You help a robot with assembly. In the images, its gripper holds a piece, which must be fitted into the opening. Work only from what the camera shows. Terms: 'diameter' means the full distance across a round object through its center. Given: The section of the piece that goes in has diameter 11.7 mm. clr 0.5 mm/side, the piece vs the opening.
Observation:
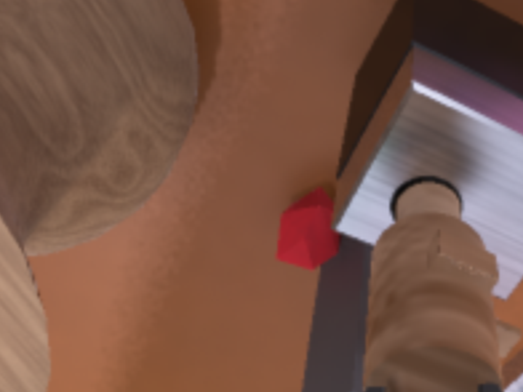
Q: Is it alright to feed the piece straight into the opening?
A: Yes. It's lined up and straight, so push it straight in.
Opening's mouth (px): (426, 207)
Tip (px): (428, 208)
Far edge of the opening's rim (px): (426, 235)
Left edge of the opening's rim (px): (391, 208)
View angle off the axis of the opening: 32 degrees
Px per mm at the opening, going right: 5.5
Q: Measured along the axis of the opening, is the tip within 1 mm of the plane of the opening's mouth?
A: Yes
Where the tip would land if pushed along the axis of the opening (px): (428, 208)
